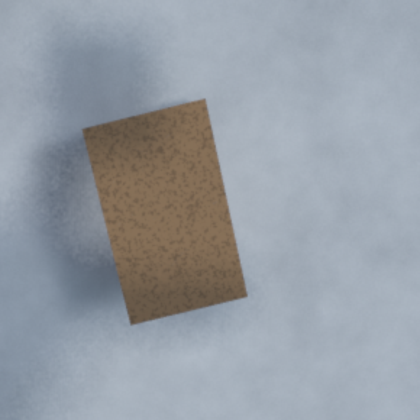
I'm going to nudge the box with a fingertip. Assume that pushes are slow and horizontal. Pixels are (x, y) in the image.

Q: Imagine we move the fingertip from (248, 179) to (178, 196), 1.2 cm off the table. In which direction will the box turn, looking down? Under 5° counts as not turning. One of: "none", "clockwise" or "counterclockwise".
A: none
